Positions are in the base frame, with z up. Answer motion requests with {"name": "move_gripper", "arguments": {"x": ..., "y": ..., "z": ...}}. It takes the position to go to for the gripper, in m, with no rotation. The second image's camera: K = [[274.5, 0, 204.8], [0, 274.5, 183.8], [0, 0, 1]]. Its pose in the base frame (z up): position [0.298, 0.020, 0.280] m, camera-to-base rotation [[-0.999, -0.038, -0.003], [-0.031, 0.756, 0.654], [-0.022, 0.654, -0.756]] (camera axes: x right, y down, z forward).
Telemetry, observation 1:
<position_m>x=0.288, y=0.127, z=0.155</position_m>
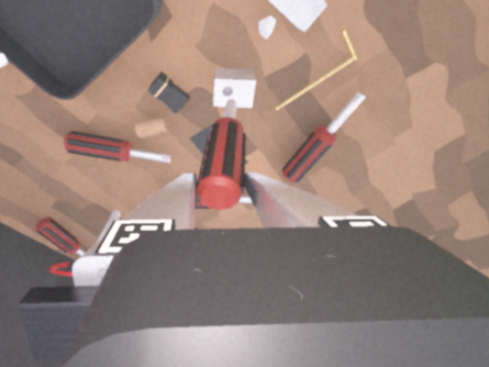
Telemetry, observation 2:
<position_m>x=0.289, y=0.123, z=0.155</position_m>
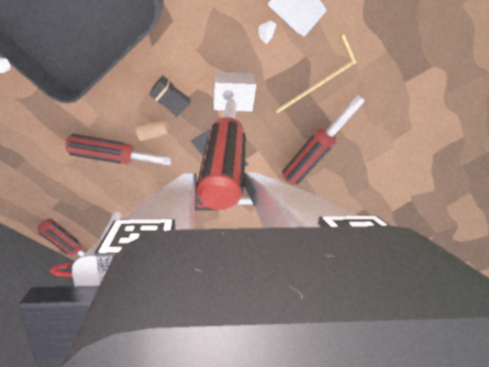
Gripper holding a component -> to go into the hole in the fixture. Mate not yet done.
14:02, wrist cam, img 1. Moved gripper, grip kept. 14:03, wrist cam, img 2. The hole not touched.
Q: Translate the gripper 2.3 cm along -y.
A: {"name": "move_gripper", "arguments": {"x": 0.289, "y": 0.100, "z": 0.155}}
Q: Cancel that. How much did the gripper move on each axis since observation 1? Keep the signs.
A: x=0.001, y=-0.004, z=0.000
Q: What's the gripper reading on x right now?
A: 0.289
